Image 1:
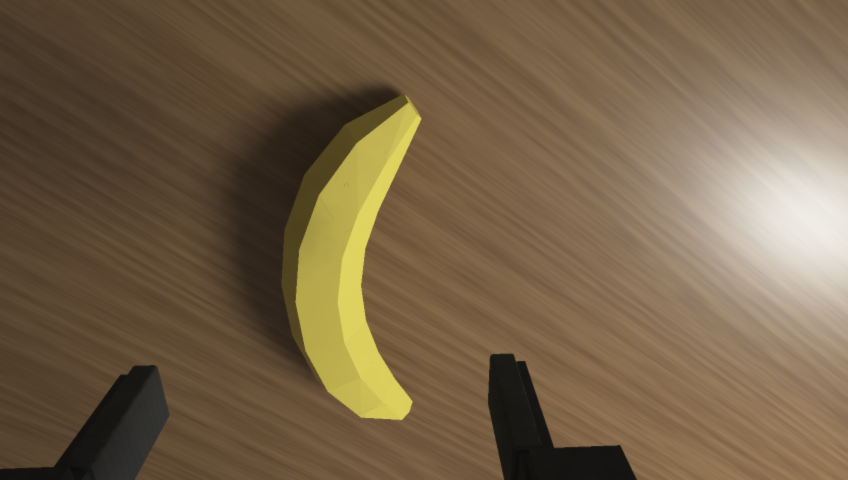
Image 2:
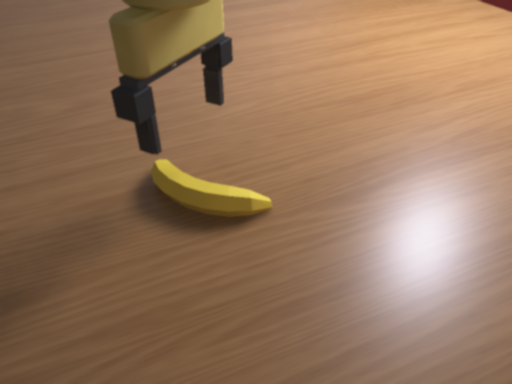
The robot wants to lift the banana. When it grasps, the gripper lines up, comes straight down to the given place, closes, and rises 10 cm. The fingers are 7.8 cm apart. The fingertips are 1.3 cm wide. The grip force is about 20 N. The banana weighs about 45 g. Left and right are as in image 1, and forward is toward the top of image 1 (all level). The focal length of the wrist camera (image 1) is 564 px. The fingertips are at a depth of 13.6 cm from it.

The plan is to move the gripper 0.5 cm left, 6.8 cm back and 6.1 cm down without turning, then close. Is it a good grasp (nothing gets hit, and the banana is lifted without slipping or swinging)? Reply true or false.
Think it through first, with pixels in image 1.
Open fingertips: [243, 430] and [444, 423]
Their height above the table: 1.1 cm
Way in: clear.
The fingers overlap it by 0.3 cm from their tips.
They meet a corner or a slope.
That's too steep for friction to hold.
Answer: false

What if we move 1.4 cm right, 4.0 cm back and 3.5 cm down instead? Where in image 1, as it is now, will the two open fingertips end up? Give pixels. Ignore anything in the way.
[273, 417] and [510, 408]

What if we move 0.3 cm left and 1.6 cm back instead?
[165, 443] and [474, 431]

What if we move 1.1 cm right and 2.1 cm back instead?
[223, 454] and [526, 443]

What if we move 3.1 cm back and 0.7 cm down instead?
[195, 463] and [479, 452]

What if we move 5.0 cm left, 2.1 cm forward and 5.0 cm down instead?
[46, 229] and [305, 222]

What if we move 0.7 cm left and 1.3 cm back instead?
[146, 433] and [458, 421]

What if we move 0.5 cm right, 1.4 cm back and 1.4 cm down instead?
[213, 398] and [498, 388]

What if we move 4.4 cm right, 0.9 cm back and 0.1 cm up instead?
[348, 419] and [659, 408]
